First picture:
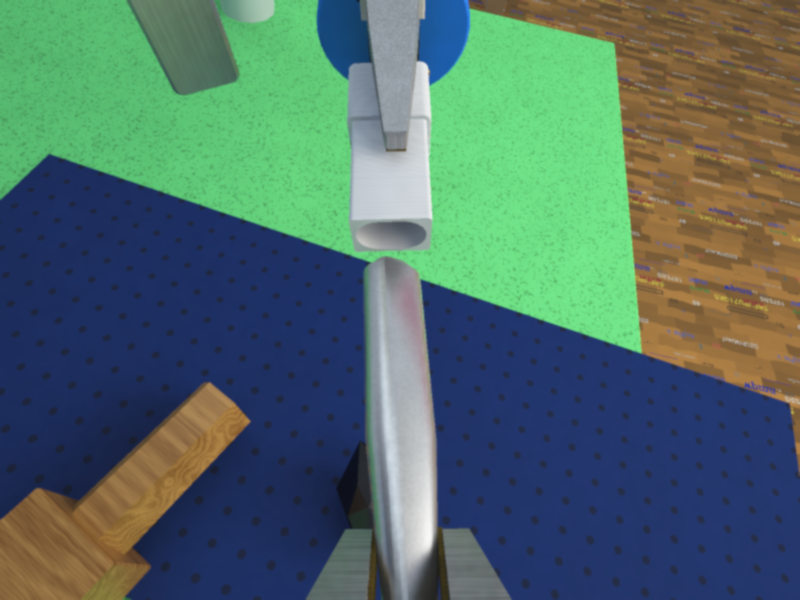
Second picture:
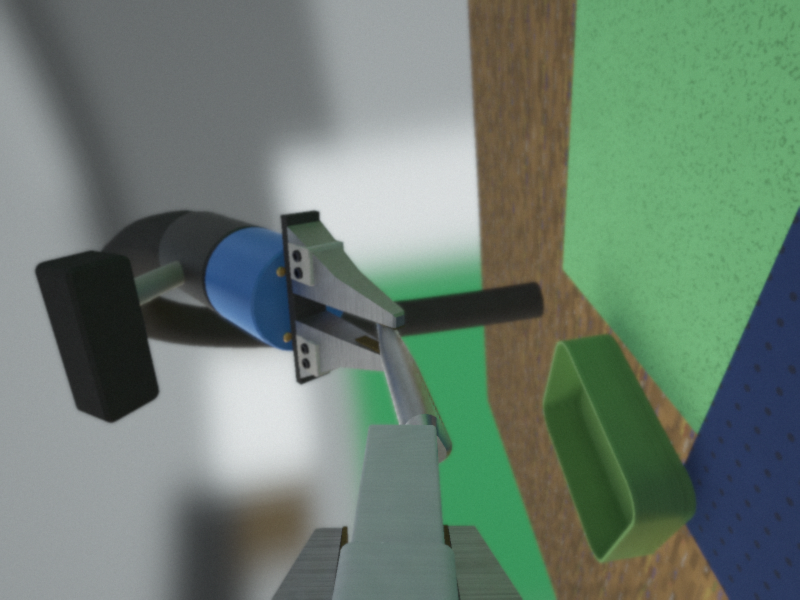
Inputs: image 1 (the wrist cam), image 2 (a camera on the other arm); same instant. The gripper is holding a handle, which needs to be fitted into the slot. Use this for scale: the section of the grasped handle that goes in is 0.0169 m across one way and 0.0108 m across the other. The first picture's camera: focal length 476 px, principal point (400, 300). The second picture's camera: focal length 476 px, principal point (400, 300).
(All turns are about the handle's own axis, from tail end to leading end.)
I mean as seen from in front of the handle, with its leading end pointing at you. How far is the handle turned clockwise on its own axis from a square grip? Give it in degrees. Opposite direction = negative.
-28
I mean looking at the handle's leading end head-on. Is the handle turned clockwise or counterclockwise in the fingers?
counterclockwise
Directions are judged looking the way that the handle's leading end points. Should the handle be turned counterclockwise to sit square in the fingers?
yes
